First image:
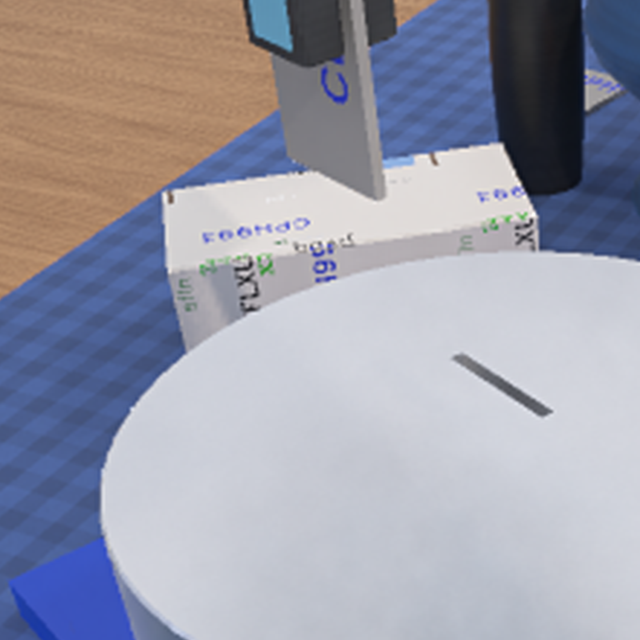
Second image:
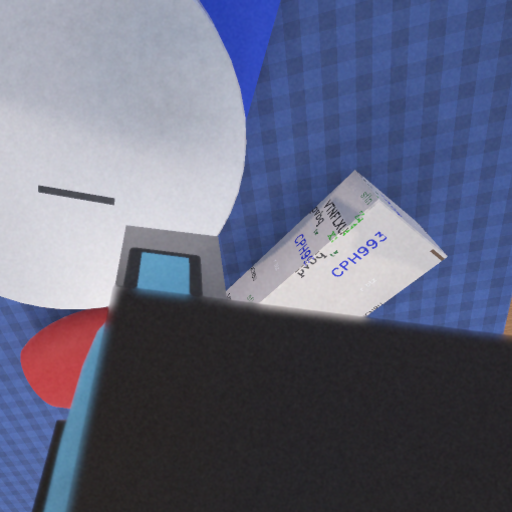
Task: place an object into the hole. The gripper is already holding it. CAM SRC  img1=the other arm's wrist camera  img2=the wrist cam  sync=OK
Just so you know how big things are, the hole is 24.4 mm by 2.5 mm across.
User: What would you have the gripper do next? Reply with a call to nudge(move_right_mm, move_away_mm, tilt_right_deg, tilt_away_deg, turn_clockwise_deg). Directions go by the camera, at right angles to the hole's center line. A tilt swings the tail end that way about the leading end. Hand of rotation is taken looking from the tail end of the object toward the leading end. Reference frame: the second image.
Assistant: nudge(-28.8, 9.9, 0, 0, 3)
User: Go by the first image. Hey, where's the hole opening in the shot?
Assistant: (500, 384)
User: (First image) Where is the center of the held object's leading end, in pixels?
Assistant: (336, 177)
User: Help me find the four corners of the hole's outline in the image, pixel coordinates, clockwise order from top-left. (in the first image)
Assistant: (450, 358), (462, 352), (554, 411), (542, 418)
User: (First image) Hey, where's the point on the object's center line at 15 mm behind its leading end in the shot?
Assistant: (322, 83)
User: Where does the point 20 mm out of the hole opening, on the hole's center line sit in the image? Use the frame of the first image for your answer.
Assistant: (491, 270)
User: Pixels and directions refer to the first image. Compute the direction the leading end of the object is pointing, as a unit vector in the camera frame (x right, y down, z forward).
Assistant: [0.06, 0.74, 0.67]
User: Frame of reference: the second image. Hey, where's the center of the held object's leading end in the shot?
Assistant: (171, 233)
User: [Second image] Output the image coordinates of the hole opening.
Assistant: (76, 195)
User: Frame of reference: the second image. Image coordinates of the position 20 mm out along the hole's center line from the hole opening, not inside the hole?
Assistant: (63, 226)
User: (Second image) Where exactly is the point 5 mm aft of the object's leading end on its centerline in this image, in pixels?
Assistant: (171, 243)
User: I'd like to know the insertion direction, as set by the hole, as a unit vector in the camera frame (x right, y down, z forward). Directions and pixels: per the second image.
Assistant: [0.05, -0.58, 0.82]
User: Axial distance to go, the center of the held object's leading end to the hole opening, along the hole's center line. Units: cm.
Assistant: 2.79 cm
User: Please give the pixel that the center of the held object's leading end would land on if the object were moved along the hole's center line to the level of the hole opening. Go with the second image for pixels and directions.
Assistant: (172, 188)
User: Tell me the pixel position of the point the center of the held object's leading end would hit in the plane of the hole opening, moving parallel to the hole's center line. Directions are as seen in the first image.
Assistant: (359, 333)
